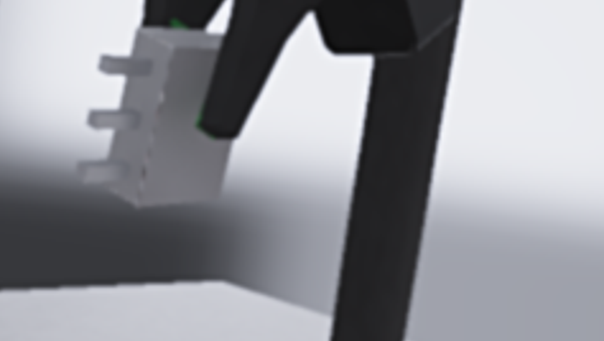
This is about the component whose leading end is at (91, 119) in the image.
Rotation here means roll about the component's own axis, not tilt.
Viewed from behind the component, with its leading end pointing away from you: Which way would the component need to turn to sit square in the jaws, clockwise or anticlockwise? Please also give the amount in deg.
Clockwise, 19.3°
